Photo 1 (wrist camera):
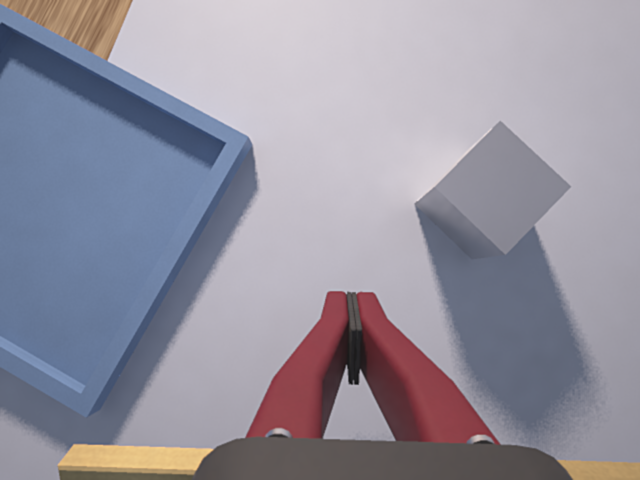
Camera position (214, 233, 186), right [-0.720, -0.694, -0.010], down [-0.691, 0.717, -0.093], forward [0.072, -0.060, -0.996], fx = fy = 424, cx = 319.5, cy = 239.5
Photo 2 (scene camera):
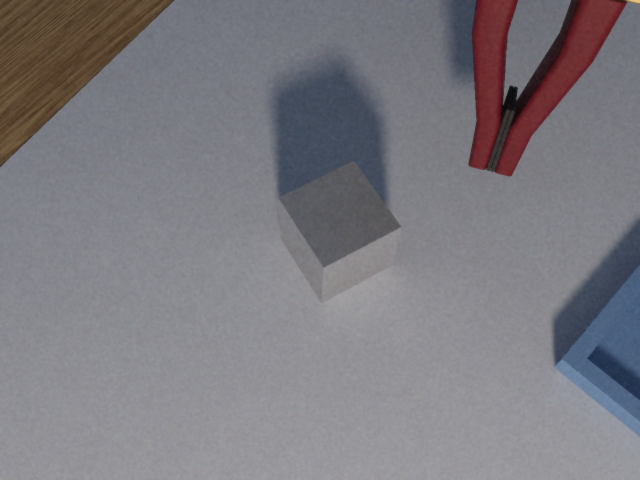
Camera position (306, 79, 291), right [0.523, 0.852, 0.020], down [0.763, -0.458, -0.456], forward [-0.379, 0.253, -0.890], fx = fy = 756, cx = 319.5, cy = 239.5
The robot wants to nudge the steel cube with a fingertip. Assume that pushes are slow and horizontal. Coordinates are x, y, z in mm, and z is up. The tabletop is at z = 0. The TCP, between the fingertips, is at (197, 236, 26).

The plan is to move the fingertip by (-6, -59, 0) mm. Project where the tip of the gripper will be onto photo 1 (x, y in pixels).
(468, 212)

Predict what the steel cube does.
It slides along with almost no turn.

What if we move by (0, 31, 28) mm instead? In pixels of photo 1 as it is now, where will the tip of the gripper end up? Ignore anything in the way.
(286, 396)

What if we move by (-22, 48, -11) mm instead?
(303, 443)

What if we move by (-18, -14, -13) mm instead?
(403, 319)
